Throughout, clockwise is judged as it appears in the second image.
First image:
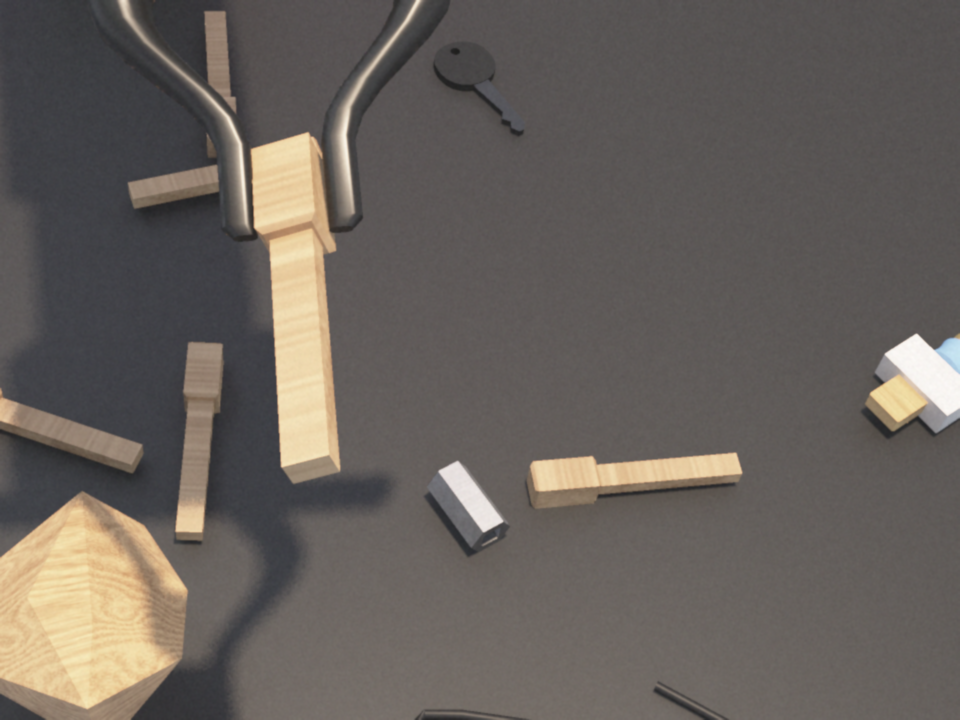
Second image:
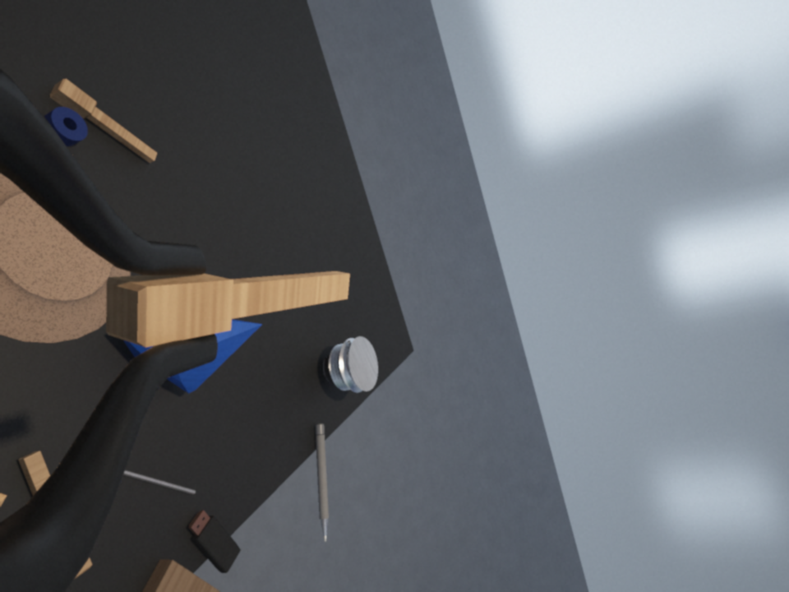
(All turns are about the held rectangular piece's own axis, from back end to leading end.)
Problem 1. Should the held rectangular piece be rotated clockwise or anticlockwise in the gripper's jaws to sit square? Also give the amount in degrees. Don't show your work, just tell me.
15° anticlockwise
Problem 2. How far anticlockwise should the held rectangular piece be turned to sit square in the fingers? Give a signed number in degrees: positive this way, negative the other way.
+15
